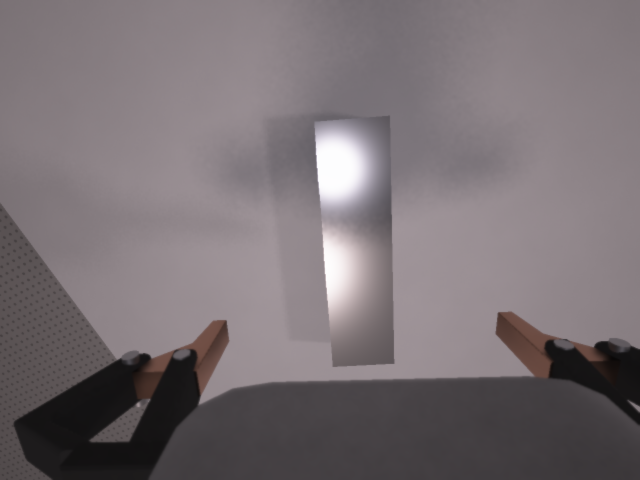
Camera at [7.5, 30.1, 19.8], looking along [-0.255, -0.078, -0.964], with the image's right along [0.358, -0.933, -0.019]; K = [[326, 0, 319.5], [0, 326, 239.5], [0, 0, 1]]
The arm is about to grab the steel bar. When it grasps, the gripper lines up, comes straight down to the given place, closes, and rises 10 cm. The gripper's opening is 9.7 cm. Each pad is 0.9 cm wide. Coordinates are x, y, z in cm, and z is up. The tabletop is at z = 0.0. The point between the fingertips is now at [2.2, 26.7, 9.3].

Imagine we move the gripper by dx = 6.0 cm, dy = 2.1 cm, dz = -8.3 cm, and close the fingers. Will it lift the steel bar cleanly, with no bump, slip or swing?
No

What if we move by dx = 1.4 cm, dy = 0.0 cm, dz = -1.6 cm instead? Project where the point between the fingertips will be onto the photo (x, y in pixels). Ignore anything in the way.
[370, 275]

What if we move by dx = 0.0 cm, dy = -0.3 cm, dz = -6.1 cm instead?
[354, 270]
